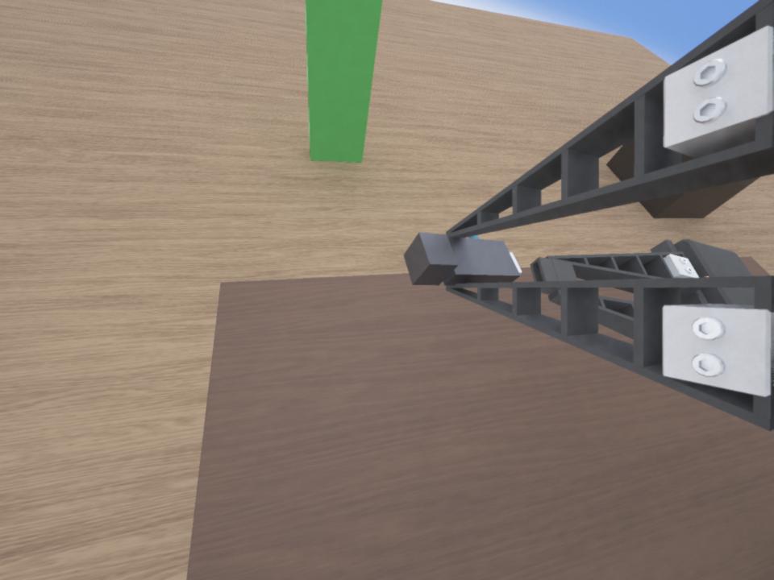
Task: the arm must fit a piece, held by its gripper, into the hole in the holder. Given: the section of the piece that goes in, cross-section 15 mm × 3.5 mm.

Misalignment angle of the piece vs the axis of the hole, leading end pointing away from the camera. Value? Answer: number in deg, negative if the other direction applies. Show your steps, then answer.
If it were straight, the piece would be seen about 56° from end-on
It's seen about 42° from end-on
Its tail end leans 56 - 42 = 14° toward the camera, so its leading end points away from the camera
Answer: 14
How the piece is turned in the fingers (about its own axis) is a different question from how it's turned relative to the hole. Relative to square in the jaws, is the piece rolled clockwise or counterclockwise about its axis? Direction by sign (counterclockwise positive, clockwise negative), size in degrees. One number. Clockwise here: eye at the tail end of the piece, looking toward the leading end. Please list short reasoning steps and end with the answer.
Across its leading end, its midline runs from (510, 254) to (520, 273)
Square in the fingers, that would run from (515, 251) to (515, 275)
So it's rolled about 31° counterclockwise
Answer: 31
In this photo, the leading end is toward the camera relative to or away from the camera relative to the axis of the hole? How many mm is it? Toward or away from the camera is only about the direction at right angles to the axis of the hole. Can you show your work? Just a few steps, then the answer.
Leading end at (515, 263), hole at (537, 274)
Gap along the axis ≈ 13.5 mm
Pushed straight in, it lands at (534, 268)
Its miss has a component of 4.6 px away from the camera
Scale that way ≈ 1.12 px/mm
Offset = 4.6 / 1.12 = 4.1 mm
Answer: away, 4.1 mm
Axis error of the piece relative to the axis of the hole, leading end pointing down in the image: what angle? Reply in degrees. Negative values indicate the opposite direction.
-7
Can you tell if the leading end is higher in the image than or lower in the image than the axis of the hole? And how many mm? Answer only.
higher, 3.1 mm
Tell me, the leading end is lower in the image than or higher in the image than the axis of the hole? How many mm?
higher, 3.1 mm
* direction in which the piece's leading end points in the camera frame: [0.91, 0.00, 0.42]
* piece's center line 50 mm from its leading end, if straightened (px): (436, 246)
